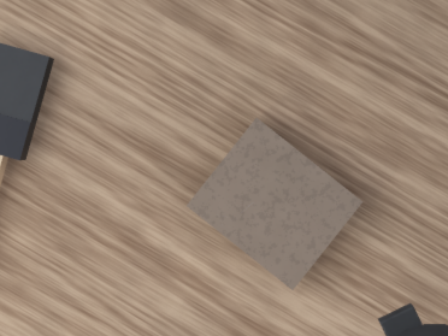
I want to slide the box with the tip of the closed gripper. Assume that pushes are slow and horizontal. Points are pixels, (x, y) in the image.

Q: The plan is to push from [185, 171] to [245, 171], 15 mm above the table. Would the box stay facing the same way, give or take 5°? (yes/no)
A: no
